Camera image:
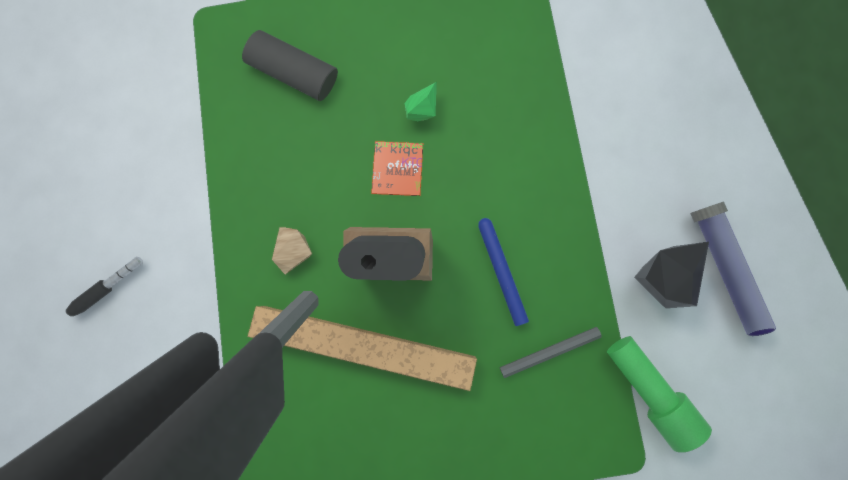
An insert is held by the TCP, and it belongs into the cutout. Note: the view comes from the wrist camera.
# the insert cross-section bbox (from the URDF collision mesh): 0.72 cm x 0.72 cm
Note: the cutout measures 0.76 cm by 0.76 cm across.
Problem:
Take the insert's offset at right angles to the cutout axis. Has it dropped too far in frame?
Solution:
No
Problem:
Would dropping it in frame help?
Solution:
Yes
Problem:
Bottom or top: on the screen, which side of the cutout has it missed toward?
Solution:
top
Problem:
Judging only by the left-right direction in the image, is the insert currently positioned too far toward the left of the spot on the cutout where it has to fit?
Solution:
Yes
